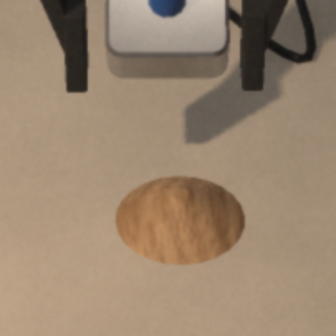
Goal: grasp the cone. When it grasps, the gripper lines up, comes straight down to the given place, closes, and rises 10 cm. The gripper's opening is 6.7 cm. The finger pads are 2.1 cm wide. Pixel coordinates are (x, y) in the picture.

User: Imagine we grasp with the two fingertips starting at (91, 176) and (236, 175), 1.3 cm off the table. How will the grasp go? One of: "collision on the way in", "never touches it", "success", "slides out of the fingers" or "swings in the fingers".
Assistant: slides out of the fingers
